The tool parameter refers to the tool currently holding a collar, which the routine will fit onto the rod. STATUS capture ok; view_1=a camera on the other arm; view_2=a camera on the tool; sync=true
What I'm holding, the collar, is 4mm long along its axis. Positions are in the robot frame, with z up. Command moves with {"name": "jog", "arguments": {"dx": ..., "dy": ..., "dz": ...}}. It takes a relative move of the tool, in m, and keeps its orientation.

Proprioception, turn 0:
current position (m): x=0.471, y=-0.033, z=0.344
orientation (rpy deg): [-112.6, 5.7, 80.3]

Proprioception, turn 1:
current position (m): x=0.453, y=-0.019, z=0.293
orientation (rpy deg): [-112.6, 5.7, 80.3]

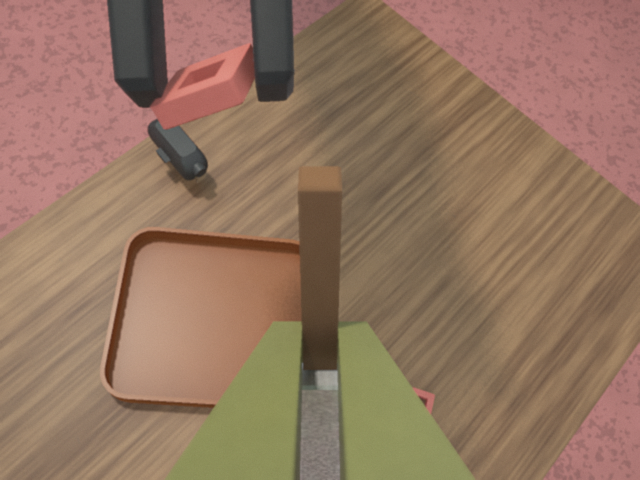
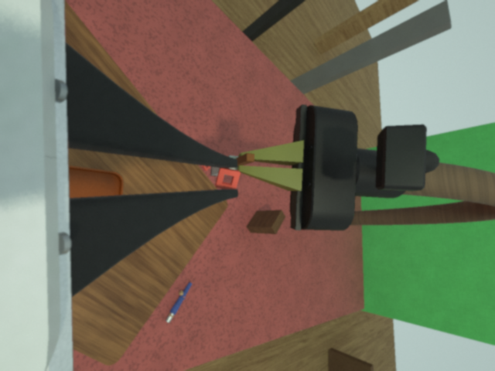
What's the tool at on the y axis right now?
-0.019 m
